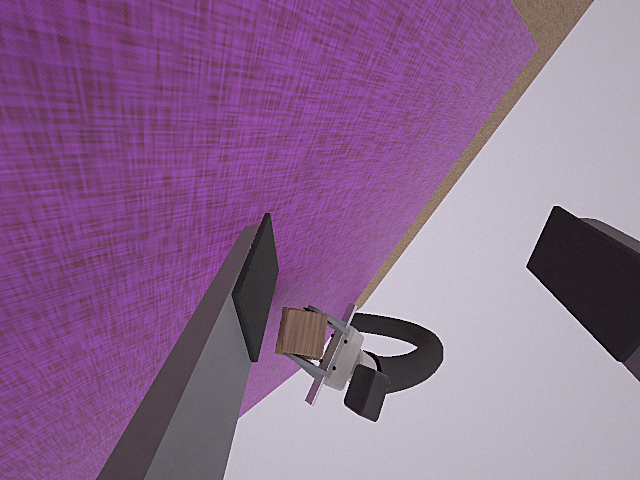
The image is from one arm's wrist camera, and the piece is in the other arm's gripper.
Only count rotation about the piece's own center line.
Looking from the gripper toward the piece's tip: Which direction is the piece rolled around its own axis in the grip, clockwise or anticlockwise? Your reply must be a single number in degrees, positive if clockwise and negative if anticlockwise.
+19

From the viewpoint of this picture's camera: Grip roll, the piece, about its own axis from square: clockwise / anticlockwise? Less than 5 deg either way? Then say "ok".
anticlockwise

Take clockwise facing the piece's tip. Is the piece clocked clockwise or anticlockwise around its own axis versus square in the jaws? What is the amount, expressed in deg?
19 deg anticlockwise

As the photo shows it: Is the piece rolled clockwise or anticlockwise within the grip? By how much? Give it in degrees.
19 deg anticlockwise
